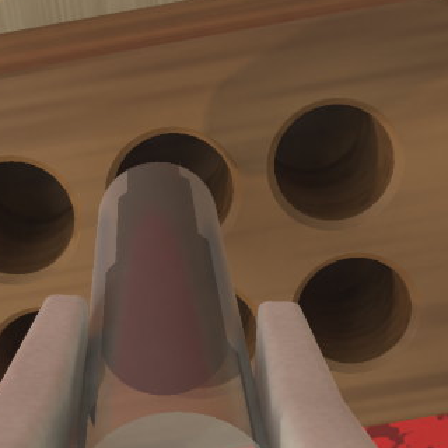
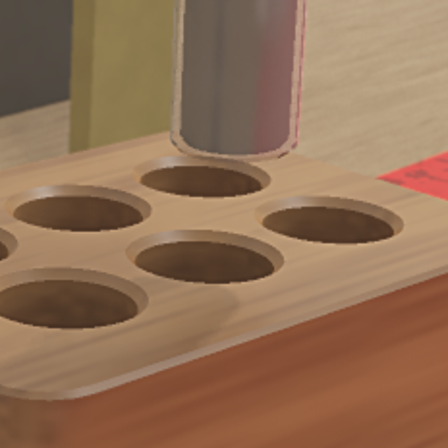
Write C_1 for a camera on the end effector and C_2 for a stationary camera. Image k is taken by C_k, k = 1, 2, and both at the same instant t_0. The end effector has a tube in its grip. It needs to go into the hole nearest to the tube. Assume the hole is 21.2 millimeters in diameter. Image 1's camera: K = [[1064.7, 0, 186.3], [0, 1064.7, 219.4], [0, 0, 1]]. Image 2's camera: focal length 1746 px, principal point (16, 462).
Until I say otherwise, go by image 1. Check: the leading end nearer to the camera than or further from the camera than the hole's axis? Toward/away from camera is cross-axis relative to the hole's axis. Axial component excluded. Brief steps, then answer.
Image 1: leading end at (157, 216), hole at (173, 193)
Image 2: leading end at (233, 146), hole at (204, 255)
Let g be the gap along the axis, d the offset away from image 1's camera, and s the offset to the right in image 1
s ≈ -2.8 mm
In image 1 it looks 3.6 mm out along the axis: 0.29 g + 0.96 d + 0.02 s = 3.6
In image 2 it looks 16.2 mm out along the axis: 0.94 g + 0.26 d - 0.21 s = 16.2
Solving: g = 17.0 mm, d = -1.3 mm
Final answer: Nearer
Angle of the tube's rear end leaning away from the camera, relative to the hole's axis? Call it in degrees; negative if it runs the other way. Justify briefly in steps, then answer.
Leading end at (157, 216)
50 mm back along its center line: (166, 360)
If it were straight, that would be at (156, 353)
The difference has a component of 7.7 px further from the camera
At about 7.86 px/mm, that's 7.7 / 7.86 = 1.0 mm
Its rear end leans asin(1.0 / 50) = 1° that way, so its leading end points nearer to the camera
Final answer: +1
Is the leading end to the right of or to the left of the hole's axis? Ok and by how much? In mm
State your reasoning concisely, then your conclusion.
Leading end at (157, 216), hole at (173, 193)
Gap along the axis ≈ 17.0 mm
Pushed straight in, it lands at (157, 186)
Its miss has a component of 15.8 px to the left
Scale that way ≈ 5.71 px/mm
Offset = 15.8 / 5.71 = 2.8 mm
Final answer: 2.8 mm left
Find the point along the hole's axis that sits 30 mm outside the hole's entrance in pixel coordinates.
(176, 253)
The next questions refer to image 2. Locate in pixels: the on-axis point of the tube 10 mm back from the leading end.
(236, 79)
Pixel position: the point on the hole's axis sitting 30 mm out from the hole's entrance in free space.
(219, 58)
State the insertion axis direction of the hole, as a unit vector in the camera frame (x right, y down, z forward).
[-0.02, 0.89, 0.45]
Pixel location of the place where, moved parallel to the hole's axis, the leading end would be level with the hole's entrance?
(224, 255)
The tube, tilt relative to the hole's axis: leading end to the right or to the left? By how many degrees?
2 degrees right
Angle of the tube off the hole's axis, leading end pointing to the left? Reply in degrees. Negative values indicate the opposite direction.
-2
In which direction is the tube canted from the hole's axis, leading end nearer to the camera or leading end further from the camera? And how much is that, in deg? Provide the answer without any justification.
0 degrees
